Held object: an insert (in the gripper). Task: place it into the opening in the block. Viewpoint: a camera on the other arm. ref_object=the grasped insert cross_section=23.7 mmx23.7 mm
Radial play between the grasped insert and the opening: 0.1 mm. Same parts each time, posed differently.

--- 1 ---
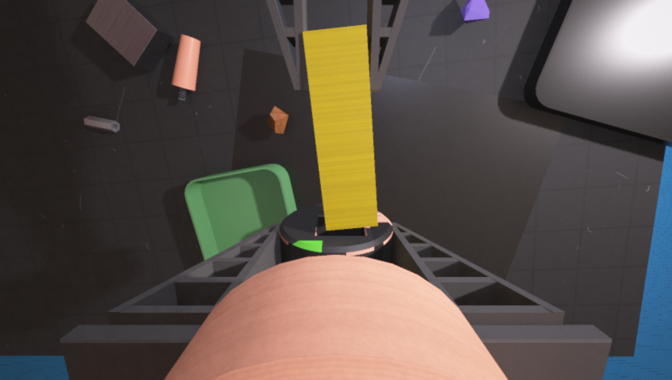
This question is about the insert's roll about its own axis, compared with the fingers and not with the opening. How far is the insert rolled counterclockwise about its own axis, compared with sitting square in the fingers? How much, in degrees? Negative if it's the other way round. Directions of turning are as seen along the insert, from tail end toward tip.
0

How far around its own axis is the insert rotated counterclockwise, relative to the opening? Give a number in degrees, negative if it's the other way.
0

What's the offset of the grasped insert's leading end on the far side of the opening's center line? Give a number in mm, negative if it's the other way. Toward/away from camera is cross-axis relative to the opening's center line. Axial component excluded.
-2

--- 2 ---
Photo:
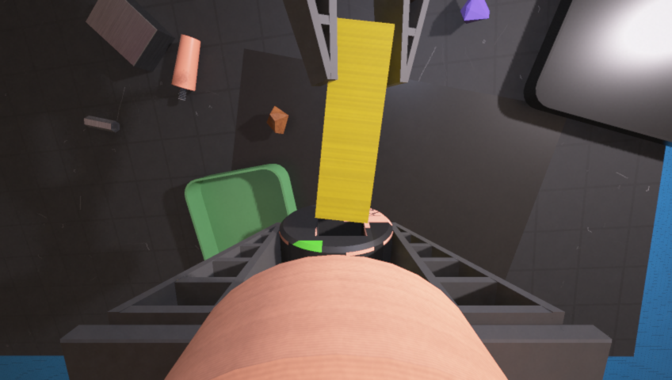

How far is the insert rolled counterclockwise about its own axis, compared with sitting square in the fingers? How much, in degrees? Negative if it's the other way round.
-28

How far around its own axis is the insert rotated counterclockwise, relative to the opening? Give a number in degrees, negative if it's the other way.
-2

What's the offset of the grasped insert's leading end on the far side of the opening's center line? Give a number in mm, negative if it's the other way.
-4

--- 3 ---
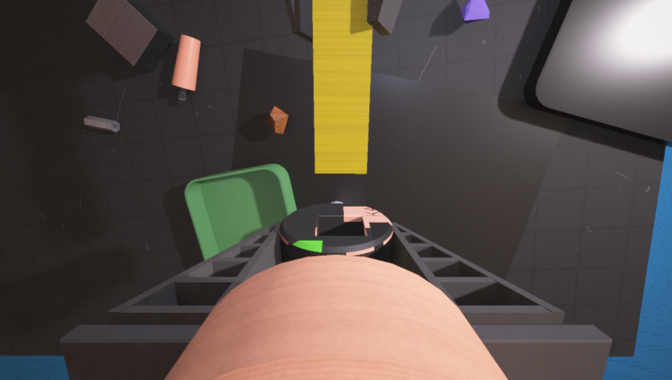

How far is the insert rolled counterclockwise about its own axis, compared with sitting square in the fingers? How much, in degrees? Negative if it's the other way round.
27

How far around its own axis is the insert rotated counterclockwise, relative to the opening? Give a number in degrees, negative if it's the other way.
0

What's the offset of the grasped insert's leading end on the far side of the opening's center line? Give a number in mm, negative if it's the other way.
6

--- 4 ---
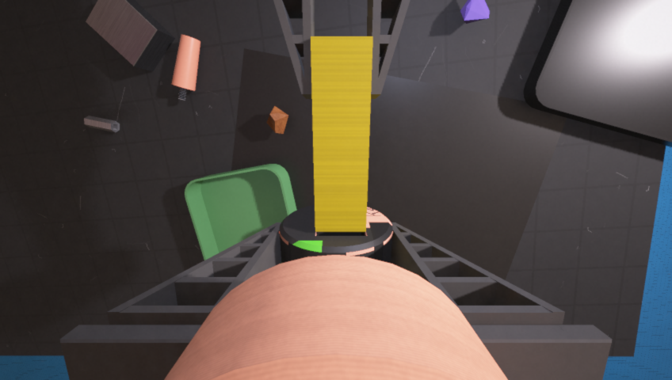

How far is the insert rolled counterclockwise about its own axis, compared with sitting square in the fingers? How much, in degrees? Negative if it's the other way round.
0

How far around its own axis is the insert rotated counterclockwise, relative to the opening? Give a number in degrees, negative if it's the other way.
0

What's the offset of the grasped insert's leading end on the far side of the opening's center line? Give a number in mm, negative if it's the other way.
0

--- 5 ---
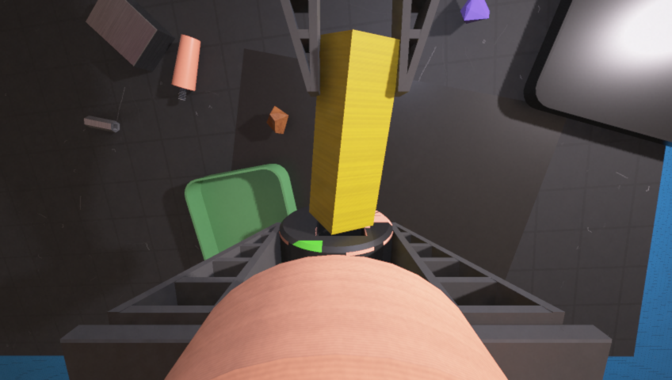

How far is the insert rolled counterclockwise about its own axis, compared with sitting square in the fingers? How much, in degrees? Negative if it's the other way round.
31

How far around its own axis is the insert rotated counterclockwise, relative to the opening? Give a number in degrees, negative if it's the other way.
31

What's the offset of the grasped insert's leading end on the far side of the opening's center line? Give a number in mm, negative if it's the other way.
0

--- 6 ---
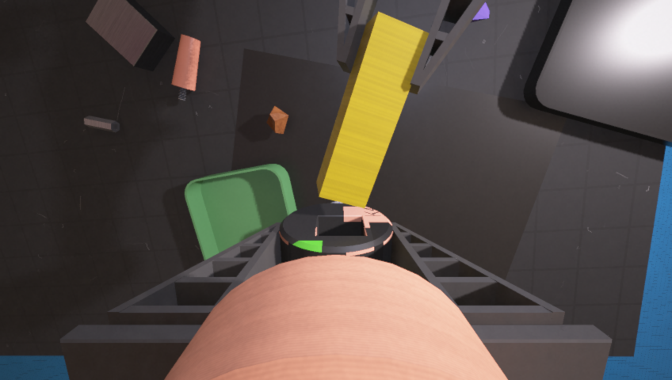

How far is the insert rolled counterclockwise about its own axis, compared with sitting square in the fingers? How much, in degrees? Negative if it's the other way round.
22

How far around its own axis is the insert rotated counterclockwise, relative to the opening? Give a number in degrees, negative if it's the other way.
7

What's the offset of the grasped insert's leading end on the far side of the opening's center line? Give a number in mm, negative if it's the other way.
9

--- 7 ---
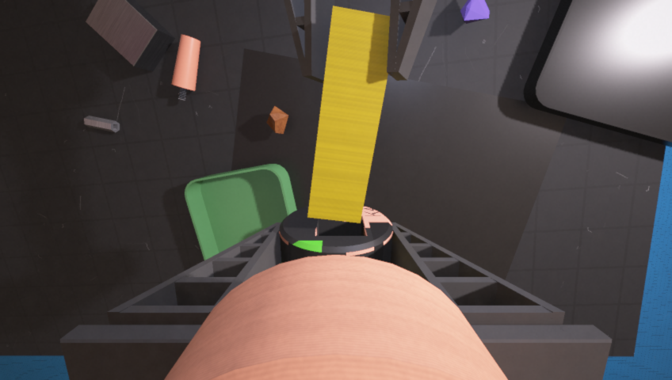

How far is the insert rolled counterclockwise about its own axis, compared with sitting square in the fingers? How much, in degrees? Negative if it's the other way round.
27

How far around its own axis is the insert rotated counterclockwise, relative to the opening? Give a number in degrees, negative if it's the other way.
3

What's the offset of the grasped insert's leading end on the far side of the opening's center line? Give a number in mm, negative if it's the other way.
-4
